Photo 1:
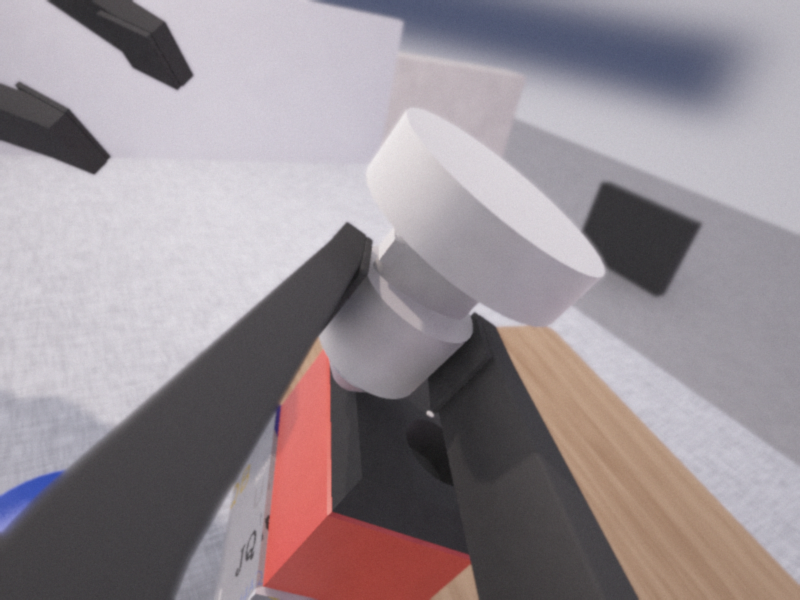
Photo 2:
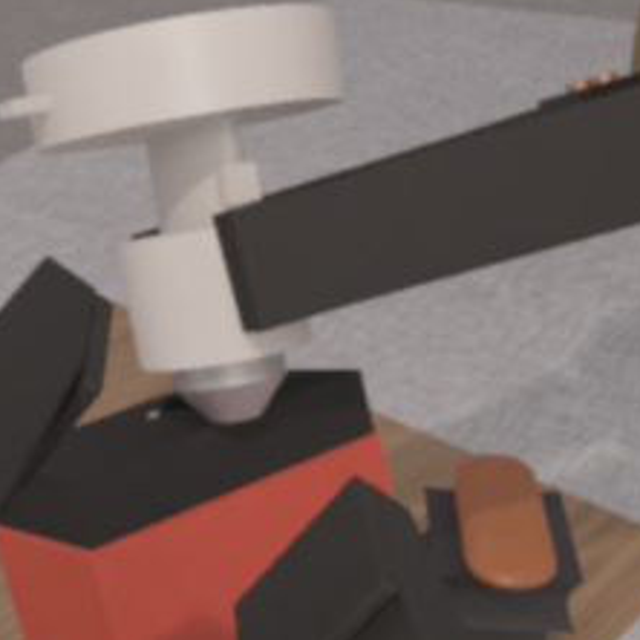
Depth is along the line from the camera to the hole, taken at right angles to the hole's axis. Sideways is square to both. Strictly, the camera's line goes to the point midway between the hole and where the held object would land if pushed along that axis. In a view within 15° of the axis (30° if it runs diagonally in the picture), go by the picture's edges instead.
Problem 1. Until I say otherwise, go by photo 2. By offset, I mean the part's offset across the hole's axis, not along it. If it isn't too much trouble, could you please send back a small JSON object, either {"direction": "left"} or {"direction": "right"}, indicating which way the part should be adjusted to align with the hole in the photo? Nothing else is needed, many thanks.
{"direction": "left"}
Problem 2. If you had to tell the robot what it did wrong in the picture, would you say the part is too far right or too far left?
I'd say it's too far right.
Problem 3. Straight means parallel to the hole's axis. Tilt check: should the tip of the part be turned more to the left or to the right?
right
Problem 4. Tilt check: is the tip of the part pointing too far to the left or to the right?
left
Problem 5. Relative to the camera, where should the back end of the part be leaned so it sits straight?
Toward the camera
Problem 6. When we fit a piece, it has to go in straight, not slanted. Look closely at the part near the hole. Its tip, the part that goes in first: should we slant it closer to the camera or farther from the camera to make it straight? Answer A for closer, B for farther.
B
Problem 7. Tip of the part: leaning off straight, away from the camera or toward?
Toward
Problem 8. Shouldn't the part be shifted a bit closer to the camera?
No
